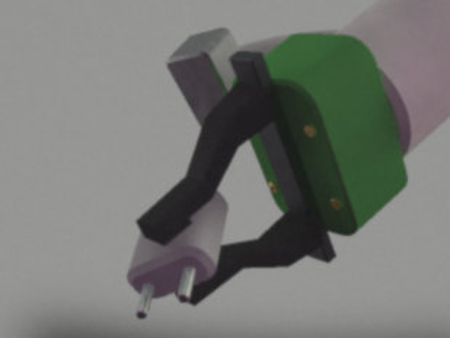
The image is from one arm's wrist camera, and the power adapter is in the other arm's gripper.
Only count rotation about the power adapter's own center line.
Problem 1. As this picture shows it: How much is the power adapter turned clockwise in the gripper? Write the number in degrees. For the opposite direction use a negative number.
-12.0
